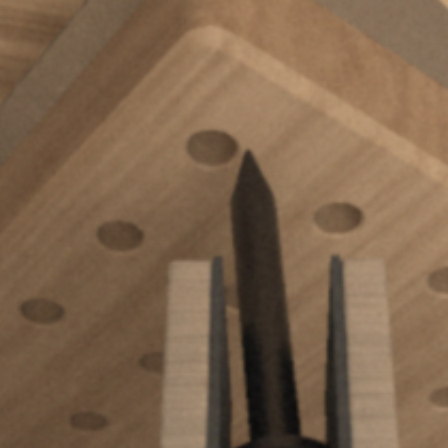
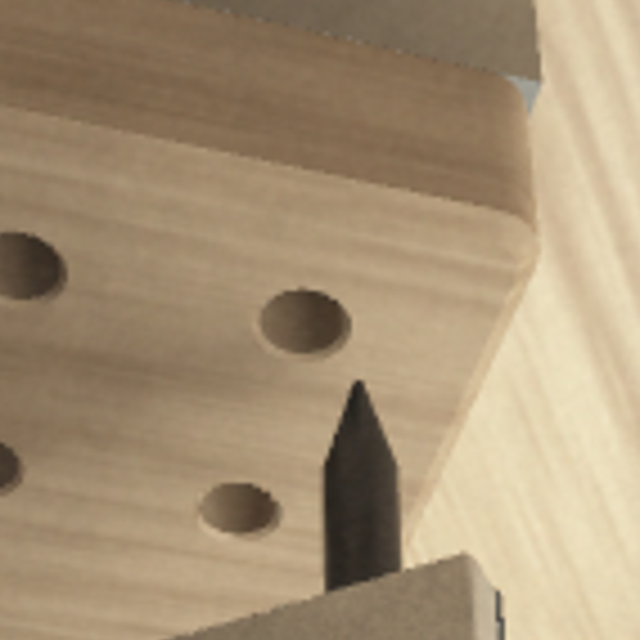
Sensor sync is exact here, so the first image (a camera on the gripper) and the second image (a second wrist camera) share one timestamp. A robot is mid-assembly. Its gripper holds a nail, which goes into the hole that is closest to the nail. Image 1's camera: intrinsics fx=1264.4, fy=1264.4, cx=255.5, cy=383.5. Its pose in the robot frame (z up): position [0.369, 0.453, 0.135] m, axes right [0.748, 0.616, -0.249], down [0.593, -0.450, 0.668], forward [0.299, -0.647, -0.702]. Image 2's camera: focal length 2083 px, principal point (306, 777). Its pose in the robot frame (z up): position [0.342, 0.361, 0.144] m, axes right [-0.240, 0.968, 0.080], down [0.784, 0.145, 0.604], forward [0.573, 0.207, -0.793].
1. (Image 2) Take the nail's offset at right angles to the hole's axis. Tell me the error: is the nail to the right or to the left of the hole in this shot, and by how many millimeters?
To the right, 3.2 millimeters

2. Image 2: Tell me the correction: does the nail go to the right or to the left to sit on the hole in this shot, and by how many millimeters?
To the left, 3.2 millimeters

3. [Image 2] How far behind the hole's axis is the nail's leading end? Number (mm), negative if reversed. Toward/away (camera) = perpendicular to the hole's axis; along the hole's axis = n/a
+2.5

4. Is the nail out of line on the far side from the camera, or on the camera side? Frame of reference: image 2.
On the far side from the camera, 2.5 mm.

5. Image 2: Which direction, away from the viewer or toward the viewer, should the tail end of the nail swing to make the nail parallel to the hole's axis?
toward

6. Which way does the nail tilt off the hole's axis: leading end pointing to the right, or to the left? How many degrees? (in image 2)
0°
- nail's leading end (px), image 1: (247, 151)
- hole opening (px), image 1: (211, 150)
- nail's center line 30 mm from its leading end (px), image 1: (273, 418)
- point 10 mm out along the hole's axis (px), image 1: (209, 227)
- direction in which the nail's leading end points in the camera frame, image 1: [-0.07, -0.83, 0.55]
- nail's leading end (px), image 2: (358, 384)
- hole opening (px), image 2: (302, 326)
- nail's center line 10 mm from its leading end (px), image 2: (361, 522)
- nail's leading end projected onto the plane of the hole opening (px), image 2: (357, 358)
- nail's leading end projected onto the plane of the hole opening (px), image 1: (248, 136)
